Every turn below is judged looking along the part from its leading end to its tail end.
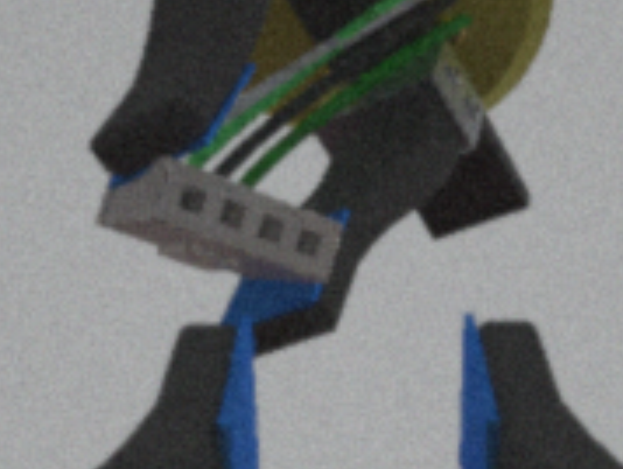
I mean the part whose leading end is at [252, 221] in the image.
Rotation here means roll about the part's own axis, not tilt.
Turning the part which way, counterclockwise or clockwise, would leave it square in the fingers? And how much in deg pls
32° clockwise
